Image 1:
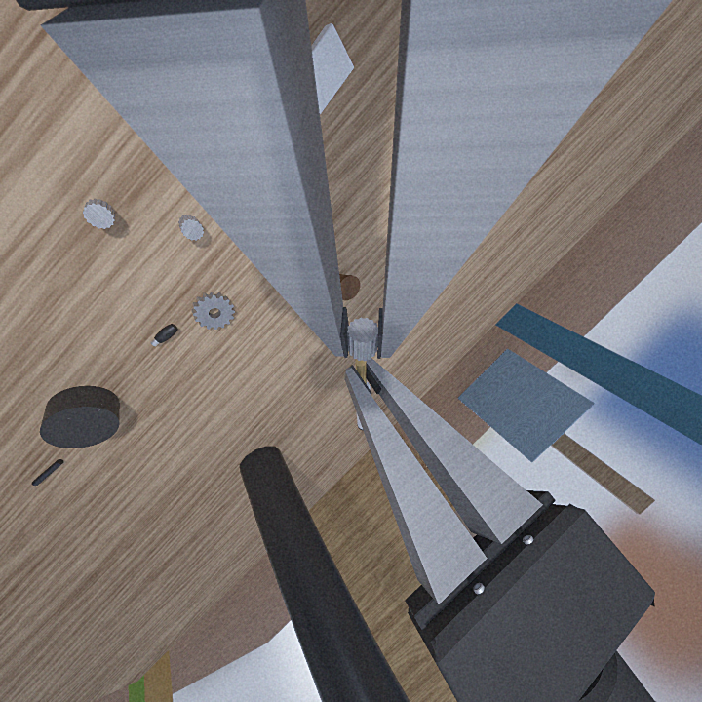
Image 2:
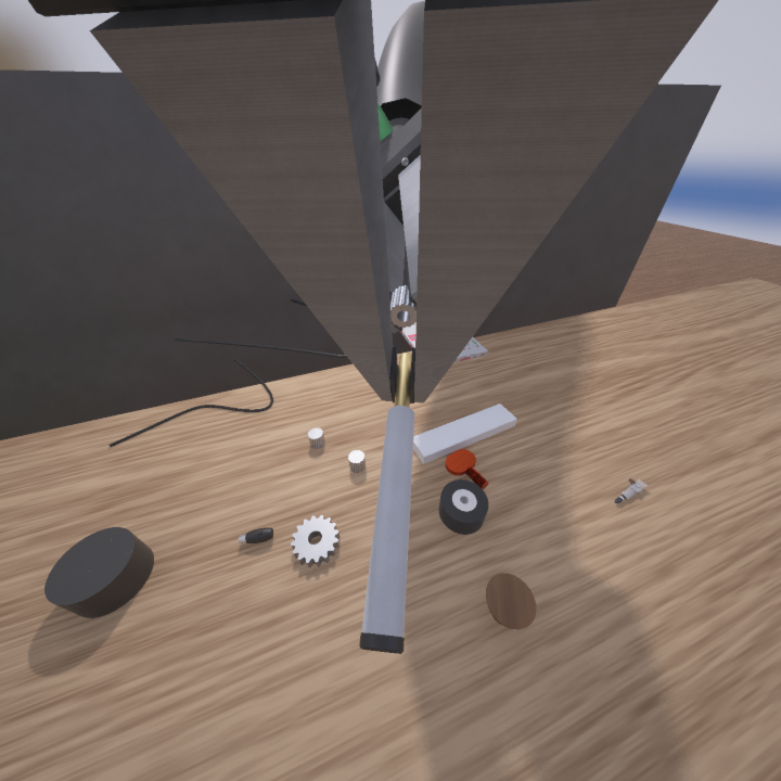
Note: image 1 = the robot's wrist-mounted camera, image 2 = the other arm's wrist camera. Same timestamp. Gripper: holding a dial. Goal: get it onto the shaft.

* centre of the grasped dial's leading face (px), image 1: x=362, y=348
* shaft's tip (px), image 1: x=360, y=361
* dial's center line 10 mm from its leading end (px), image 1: x=362, y=337
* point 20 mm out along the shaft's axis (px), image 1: x=359, y=342
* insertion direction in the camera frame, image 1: [0.05, 0.57, 0.82]
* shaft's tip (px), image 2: x=405, y=358
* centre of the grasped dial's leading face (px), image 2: x=403, y=316
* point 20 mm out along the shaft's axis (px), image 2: x=408, y=332
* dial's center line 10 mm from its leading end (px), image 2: x=405, y=304
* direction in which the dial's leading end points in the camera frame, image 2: [-0.11, 0.79, -0.60]
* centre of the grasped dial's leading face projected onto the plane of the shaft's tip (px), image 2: x=400, y=347
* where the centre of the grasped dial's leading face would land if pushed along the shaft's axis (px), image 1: x=363, y=371
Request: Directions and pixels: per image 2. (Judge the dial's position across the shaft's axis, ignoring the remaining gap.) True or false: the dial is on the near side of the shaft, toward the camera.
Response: True
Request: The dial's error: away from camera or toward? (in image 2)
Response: Toward the camera.
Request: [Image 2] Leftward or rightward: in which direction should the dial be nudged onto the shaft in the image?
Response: Rightward
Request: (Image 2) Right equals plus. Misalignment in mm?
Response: -3 mm
